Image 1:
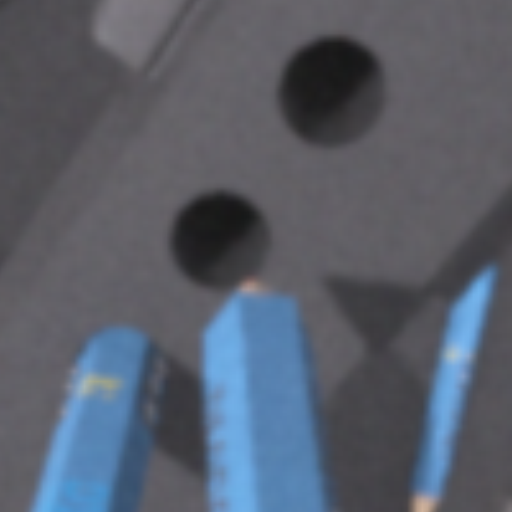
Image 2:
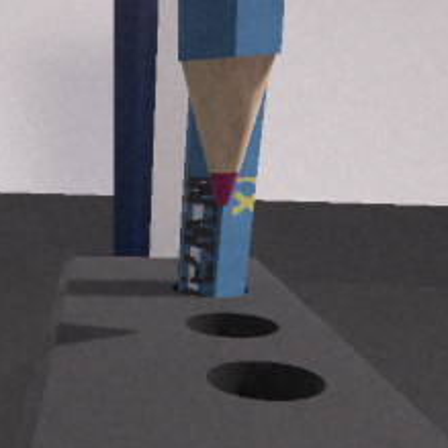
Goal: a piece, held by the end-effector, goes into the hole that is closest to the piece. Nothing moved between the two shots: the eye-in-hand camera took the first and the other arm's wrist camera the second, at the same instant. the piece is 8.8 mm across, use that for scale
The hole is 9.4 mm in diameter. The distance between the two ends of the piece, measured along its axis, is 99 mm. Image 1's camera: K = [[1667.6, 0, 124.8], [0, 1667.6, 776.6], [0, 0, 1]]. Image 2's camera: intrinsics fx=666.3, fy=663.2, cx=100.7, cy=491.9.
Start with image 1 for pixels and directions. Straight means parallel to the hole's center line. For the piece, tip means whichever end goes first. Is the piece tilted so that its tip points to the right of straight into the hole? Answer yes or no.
no
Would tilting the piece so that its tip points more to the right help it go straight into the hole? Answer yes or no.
yes
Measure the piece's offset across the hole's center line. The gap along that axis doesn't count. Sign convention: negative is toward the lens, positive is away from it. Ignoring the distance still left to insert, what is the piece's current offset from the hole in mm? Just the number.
-1.2
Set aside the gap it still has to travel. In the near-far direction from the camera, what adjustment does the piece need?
Move it farther from the camera.
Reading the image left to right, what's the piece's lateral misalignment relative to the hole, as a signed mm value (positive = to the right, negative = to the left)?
+3.4 mm
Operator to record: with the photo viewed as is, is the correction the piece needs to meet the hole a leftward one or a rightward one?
Leftward
